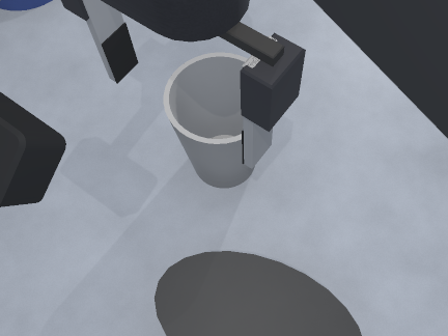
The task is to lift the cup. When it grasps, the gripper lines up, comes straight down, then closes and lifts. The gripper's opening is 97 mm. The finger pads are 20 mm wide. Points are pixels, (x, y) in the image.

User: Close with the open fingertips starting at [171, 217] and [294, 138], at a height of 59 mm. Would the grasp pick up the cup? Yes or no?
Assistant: No
